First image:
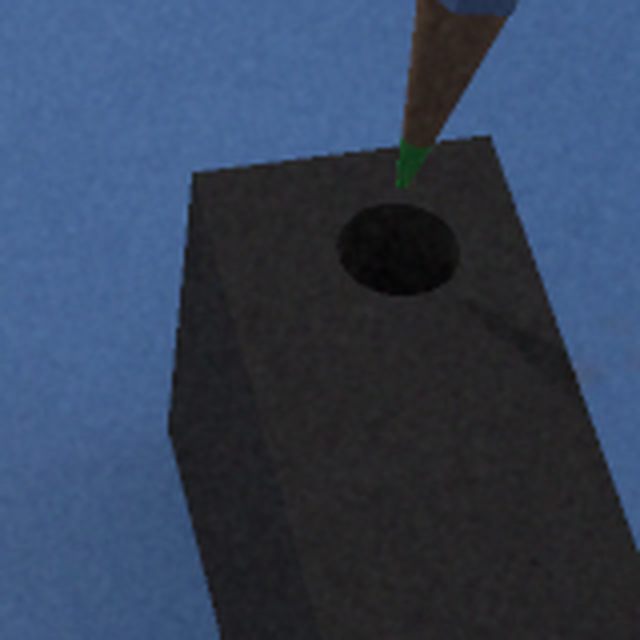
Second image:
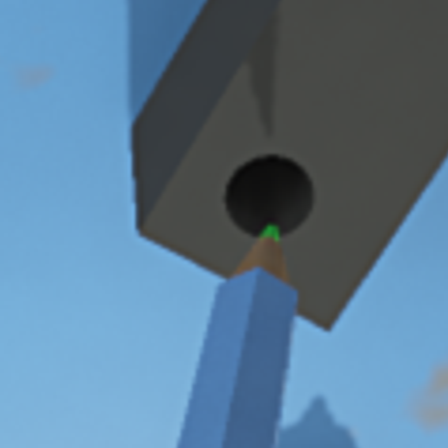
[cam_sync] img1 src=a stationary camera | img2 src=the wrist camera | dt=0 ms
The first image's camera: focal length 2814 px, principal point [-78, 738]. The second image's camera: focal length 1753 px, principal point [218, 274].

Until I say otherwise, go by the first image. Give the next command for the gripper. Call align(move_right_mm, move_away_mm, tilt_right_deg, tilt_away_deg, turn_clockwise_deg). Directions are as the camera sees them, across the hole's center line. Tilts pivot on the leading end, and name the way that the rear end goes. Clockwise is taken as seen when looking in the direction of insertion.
align(0.8, -1.2, -6, -8, 0)
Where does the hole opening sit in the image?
[398, 249]
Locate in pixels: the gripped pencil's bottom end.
[401, 185]
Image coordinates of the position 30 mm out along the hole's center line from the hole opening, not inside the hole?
[442, 20]
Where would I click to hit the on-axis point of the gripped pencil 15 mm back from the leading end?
[444, 59]
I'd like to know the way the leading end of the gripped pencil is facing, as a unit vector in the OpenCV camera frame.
[-0.12, 0.61, 0.78]
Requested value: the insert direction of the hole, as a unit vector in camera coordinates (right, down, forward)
[0.01, 0.53, 0.85]
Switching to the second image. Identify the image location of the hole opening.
[269, 197]
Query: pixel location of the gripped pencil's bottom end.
[272, 229]
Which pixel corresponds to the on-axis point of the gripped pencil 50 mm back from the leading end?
[234, 418]
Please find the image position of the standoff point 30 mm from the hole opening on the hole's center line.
[294, 294]
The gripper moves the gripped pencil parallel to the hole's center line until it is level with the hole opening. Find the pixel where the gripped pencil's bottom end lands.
[266, 206]
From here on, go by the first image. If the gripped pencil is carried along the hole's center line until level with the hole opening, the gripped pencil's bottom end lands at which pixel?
[391, 239]
